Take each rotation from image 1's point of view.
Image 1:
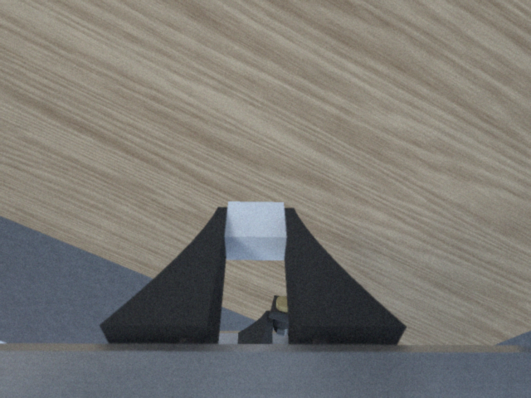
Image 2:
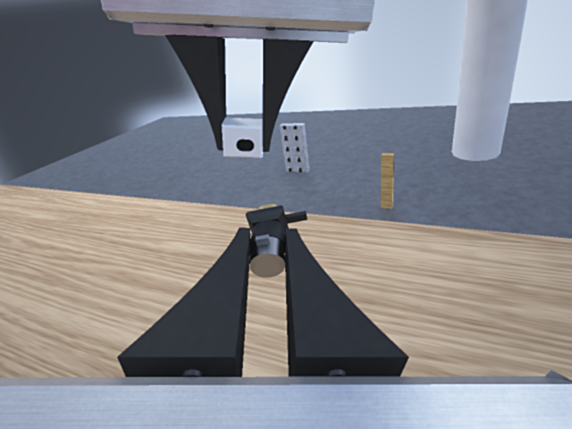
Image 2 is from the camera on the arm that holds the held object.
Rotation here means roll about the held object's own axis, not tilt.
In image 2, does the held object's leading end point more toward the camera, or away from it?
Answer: Away

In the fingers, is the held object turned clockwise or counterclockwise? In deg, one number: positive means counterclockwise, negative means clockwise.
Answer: -14

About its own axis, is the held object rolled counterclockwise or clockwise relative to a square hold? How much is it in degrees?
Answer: Clockwise, 14°
